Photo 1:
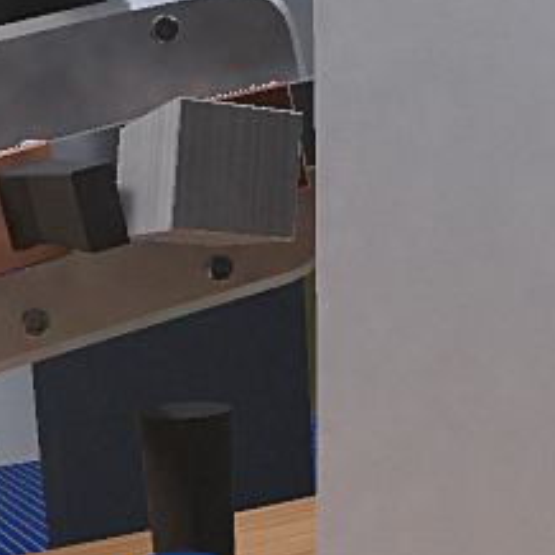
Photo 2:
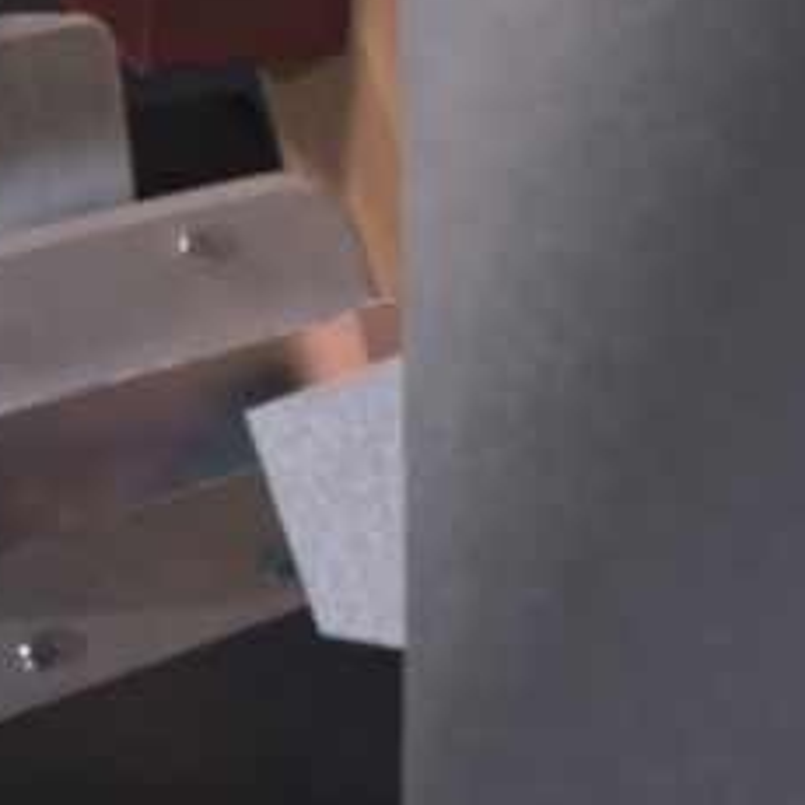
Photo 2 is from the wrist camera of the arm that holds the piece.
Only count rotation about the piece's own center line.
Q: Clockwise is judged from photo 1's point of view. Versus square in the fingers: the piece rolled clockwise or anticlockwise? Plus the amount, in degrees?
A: 19.6° clockwise

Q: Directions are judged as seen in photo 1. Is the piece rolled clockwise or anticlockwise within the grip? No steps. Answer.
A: Clockwise

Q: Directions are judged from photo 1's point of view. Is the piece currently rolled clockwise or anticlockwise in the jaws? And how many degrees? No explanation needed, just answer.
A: 19.6° clockwise

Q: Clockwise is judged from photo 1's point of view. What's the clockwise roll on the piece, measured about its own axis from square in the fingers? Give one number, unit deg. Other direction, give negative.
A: 19.6
